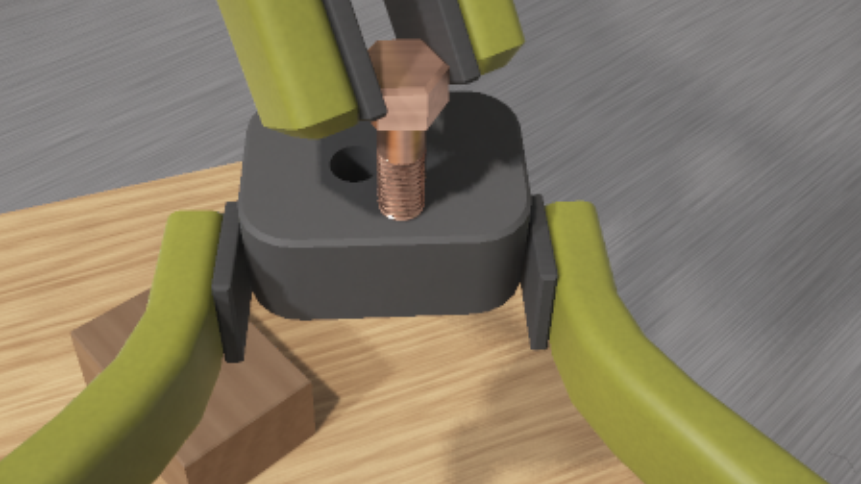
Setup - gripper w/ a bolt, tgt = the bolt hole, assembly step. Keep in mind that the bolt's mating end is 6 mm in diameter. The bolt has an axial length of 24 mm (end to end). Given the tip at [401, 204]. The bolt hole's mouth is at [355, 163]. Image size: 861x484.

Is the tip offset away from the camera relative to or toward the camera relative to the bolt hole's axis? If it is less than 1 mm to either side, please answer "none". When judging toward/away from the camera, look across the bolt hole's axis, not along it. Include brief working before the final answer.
Tip at [401, 204], bolt hole at [355, 163]
Gap along the axis ≈ 0.1 mm
Pushed straight in, it lands at [401, 205]
Its miss has a component of 42.7 px toward the camera
Scale that way ≈ 5.67 px/mm
Offset = 42.7 / 5.67 = 7.5 mm
Answer: Toward
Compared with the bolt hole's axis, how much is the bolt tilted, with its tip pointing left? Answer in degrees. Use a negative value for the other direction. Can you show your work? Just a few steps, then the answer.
Tip at [401, 204]
20 mm back along its center line: [401, 87]
If it were straight, that would be at [401, 87]
The difference has a component of 0.0 px right
At about 8.89 px/mm, that's 0.0 / 8.89 = 0.0 mm
Its back end leans asin(0.0 / 20) = 0° that way
Answer: 0
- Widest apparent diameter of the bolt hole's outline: 51 px
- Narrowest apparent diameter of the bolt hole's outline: 36 px
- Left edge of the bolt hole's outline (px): [329, 164]
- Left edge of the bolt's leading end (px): [378, 205]
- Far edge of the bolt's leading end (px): [400, 187]
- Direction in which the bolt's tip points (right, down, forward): [-0.07, 0.70, 0.71]
